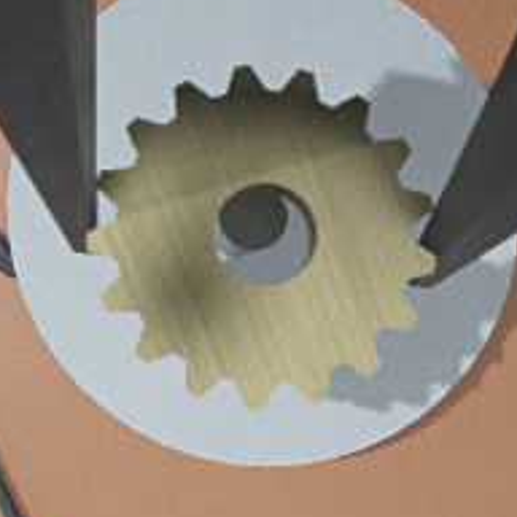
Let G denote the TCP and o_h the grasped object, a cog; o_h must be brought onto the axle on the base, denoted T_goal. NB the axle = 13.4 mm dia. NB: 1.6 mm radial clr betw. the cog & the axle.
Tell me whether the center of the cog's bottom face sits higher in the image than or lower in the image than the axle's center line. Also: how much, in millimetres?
5.3 mm lower
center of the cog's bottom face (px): (260, 238)
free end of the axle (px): (253, 215)
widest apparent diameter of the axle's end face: 70 px
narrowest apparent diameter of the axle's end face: 68 px
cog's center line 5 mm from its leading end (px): (263, 236)
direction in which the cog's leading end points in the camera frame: [-0.02, -0.17, 0.98]
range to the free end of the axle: 14.6 cm
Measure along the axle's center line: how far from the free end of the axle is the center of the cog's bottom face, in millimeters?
Can't tell exactly when looking along the axis: probably 5 to 21 mm. A look from the side would settle it.
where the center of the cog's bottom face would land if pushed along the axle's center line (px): (250, 243)
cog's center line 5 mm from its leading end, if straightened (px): (264, 236)
